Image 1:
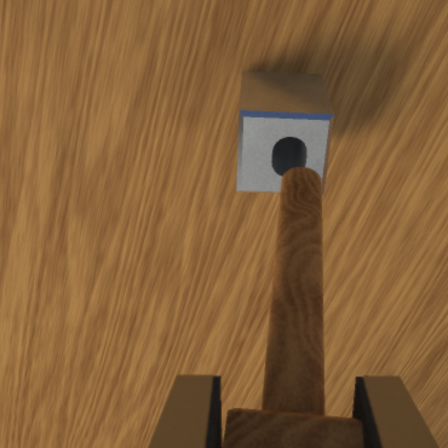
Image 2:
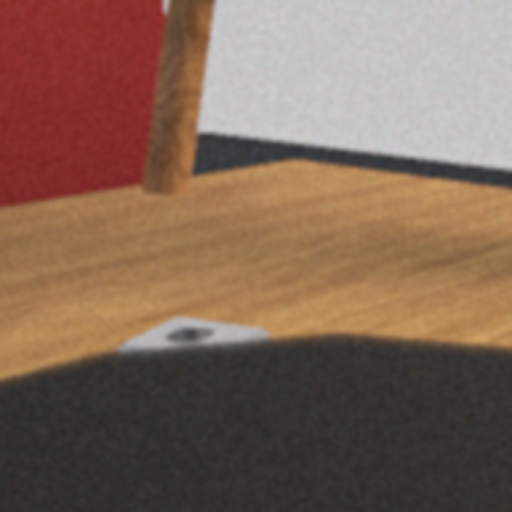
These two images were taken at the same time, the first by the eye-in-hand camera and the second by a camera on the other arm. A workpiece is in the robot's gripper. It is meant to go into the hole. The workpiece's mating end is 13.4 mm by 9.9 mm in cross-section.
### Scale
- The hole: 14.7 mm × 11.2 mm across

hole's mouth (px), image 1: (289, 157)
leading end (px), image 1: (300, 188)
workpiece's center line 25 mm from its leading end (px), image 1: (298, 264)
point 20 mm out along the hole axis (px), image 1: (293, 189)
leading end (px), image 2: (165, 192)
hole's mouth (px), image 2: (189, 334)
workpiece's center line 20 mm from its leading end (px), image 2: (176, 112)
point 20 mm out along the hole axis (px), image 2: (189, 259)
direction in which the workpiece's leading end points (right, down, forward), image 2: [-0.14, 0.99, 0.04]
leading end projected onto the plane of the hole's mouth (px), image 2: (166, 347)
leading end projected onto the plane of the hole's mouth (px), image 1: (291, 123)
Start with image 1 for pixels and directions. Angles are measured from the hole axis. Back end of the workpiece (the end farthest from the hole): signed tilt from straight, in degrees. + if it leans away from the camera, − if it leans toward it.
7°
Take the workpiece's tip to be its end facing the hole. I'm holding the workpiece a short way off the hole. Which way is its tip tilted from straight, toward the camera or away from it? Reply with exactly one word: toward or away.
toward
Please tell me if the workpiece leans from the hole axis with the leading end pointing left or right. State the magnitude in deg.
6° right
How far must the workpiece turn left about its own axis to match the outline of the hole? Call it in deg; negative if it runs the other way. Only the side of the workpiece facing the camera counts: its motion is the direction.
-2
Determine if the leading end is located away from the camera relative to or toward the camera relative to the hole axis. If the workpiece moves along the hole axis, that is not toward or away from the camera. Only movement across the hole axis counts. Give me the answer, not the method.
toward
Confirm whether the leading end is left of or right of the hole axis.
right
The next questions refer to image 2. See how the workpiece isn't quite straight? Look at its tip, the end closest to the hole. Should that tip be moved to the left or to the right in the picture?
Right
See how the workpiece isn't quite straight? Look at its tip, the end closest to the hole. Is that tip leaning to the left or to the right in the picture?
Left
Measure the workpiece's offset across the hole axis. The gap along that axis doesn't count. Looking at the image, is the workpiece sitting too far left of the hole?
Yes
